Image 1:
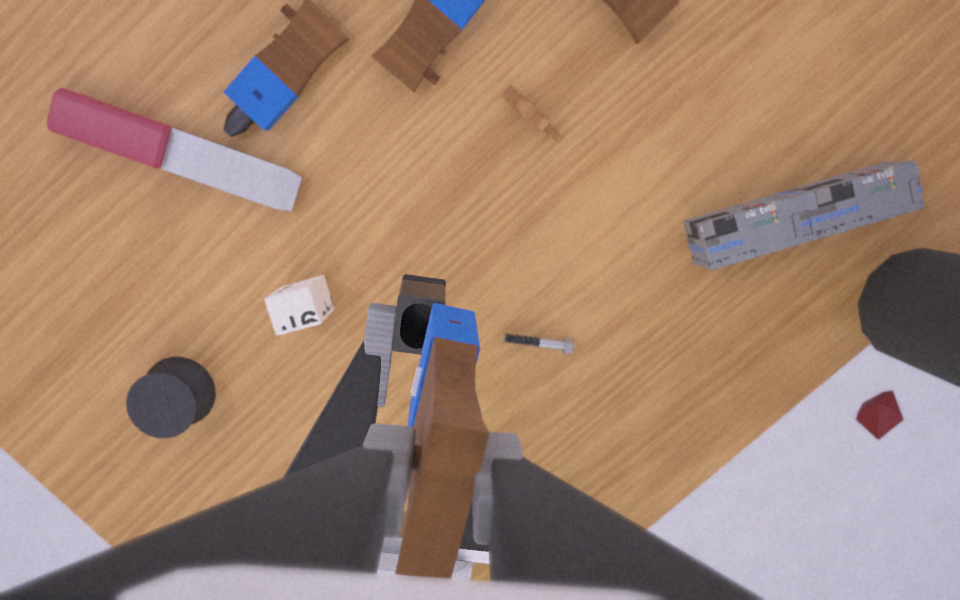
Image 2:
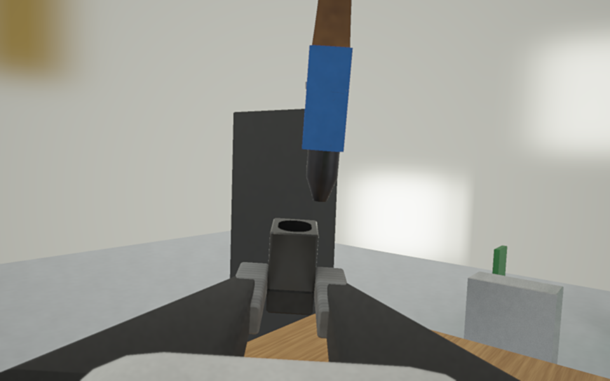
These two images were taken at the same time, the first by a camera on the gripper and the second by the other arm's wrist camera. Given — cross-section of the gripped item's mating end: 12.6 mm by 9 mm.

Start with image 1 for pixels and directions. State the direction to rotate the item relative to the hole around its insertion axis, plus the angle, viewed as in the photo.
counterclockwise, 5°
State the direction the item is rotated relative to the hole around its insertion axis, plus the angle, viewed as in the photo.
clockwise, 5°
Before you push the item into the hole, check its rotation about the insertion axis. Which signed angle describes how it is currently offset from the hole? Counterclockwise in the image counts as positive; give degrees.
-5°
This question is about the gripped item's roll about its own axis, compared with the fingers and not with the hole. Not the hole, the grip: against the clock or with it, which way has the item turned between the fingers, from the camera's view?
with
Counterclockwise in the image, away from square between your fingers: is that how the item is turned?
No
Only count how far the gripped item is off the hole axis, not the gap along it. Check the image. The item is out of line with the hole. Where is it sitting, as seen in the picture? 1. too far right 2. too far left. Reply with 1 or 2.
1
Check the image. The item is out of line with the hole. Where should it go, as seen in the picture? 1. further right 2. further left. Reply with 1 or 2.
2
